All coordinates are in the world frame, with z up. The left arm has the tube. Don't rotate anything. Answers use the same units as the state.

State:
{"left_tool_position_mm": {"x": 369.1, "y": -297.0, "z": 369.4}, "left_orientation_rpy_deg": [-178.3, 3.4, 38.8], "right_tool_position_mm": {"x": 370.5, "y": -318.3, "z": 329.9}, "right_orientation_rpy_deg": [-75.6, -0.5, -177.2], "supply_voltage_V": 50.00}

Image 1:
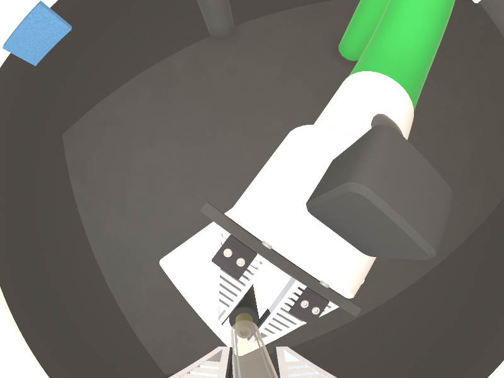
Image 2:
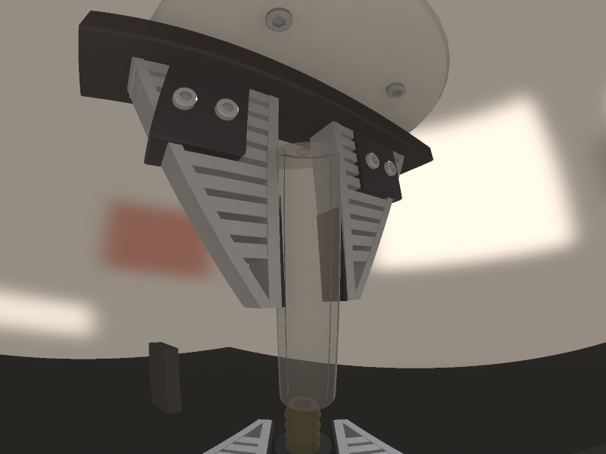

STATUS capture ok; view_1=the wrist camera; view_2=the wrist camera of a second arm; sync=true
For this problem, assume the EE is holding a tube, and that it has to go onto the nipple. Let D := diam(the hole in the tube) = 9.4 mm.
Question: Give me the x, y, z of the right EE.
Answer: {"x": 370.5, "y": -318.3, "z": 329.9}
